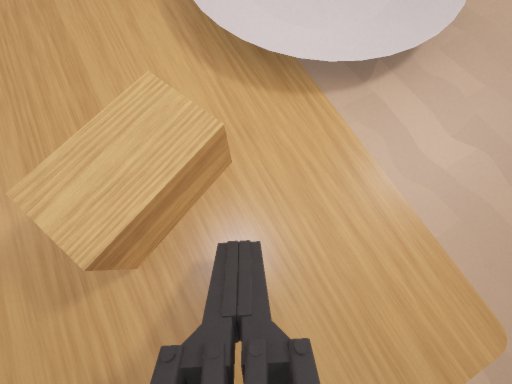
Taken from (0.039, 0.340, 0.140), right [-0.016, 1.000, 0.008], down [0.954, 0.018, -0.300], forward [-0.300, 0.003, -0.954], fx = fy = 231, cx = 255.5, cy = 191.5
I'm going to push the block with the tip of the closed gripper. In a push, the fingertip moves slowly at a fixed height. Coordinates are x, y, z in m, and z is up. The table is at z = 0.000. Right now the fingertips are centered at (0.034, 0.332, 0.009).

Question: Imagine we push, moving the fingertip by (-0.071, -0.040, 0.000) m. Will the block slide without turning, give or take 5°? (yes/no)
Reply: no

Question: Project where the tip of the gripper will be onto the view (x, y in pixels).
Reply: (181, 138)

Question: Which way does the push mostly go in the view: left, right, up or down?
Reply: up

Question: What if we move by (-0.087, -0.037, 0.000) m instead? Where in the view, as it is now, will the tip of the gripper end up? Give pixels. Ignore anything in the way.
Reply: (188, 117)
